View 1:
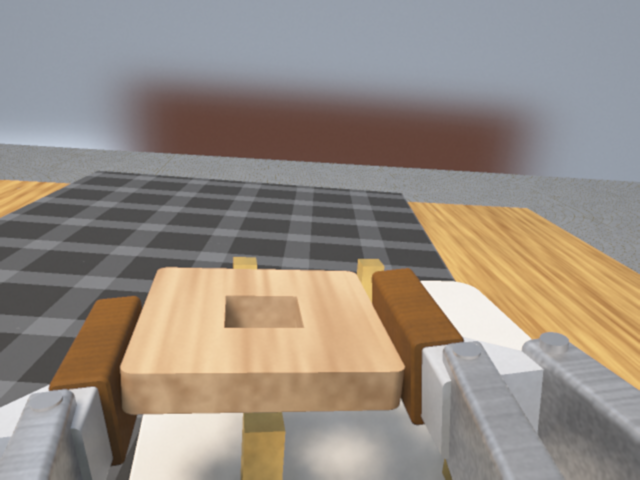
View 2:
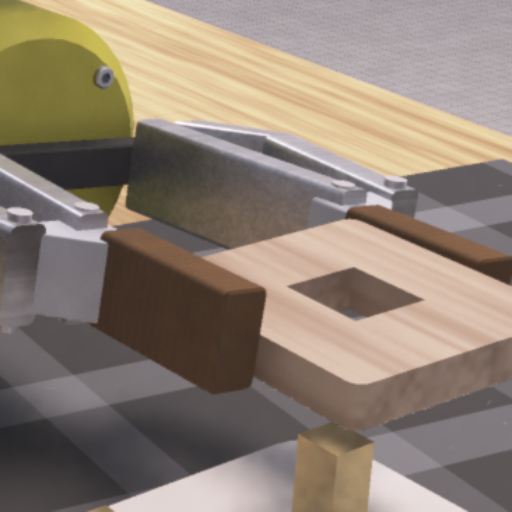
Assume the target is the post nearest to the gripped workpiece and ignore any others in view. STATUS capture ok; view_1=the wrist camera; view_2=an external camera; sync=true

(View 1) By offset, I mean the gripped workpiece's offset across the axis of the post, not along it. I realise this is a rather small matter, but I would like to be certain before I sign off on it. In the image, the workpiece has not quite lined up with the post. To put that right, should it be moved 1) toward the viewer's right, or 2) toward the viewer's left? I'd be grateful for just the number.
1
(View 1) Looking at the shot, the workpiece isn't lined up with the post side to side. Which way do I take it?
Right
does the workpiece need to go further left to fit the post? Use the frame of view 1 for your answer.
no
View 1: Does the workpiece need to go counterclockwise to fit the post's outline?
Yes
